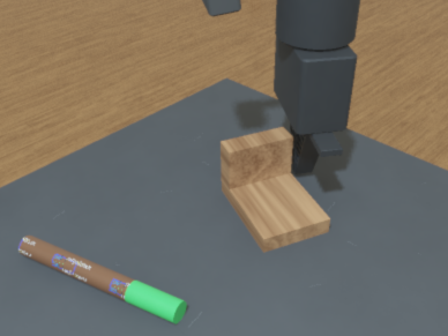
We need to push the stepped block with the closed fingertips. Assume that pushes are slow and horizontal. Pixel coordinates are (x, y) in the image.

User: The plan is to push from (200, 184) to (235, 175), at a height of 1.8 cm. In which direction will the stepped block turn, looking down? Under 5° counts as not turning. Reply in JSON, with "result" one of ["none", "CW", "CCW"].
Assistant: {"result": "CW"}
